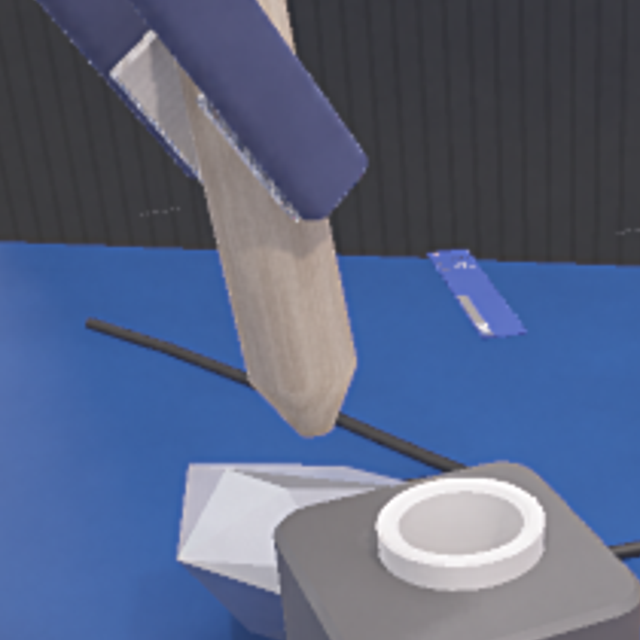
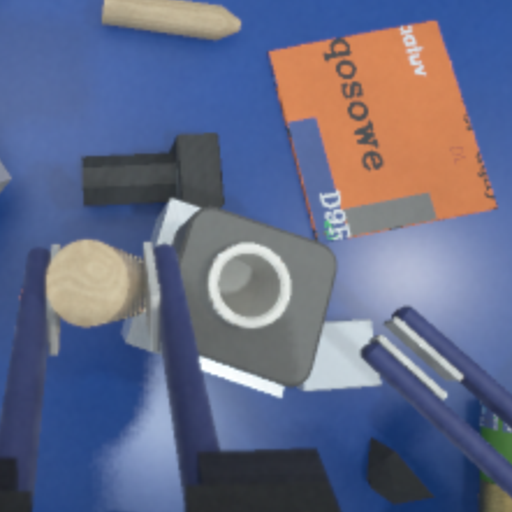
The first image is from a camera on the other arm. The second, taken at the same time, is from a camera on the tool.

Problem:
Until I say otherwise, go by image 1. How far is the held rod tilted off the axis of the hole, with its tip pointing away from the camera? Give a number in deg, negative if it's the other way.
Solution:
-8
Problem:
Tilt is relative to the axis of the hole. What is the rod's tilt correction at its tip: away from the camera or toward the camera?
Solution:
The tip needs 8° away from the camera.
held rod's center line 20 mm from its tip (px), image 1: (286, 294)
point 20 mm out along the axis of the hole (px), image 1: (454, 377)
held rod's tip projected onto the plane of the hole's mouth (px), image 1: (317, 439)
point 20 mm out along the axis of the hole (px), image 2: (267, 283)
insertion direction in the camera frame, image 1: [-0.02, 0.87, 0.50]
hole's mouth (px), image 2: (249, 284)
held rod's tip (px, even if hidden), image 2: (132, 286)
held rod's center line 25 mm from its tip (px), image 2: (116, 285)
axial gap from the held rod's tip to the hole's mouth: 1 mm
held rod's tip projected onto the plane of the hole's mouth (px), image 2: (131, 286)
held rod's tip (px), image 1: (316, 430)
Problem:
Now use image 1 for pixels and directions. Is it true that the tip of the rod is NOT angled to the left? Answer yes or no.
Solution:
yes
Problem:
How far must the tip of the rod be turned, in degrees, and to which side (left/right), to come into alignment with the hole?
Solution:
6 degrees, left
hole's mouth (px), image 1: (461, 517)
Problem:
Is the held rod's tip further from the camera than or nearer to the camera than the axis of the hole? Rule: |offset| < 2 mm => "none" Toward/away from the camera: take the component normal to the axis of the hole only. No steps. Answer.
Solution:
further
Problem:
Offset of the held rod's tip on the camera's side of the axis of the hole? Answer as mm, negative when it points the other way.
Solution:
-25
